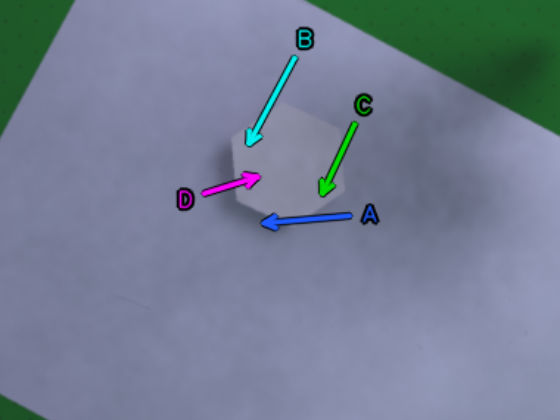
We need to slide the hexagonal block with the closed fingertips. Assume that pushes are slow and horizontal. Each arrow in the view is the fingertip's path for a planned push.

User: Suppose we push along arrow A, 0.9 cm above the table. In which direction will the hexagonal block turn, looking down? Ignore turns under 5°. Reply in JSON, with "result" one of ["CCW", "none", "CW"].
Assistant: {"result": "CW"}
